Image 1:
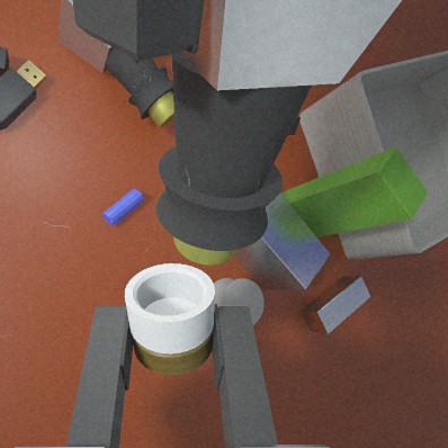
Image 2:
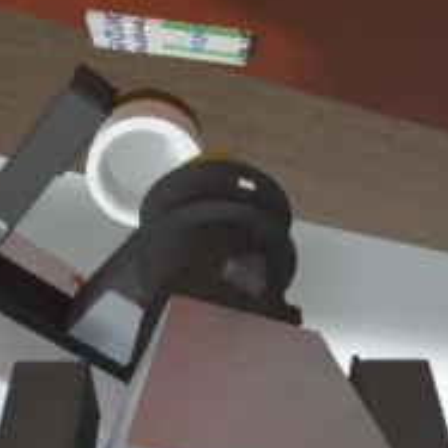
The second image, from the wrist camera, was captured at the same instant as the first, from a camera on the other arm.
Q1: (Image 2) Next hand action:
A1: Swing the gripped insert's tail end 13.7° toward the viewer, pivoting on its tip. Shift the gripped insert 14.9 mm to the left and 1.0 mm away from the viewer. Then slide it straight in.
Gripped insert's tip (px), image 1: (205, 242)
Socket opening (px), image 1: (169, 289)
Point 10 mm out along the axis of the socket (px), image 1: (167, 261)
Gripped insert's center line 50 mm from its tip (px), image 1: (246, 46)
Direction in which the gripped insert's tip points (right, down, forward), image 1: [-0.08, 0.66, 0.74]
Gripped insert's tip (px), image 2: (214, 188)
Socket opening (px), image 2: (145, 174)
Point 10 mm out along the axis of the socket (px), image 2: (143, 192)
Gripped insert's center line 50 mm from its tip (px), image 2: (216, 376)
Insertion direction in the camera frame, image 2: [-0.01, -0.51, 0.86]
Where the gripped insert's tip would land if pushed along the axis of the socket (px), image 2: (213, 171)
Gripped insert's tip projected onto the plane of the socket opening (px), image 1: (205, 267)
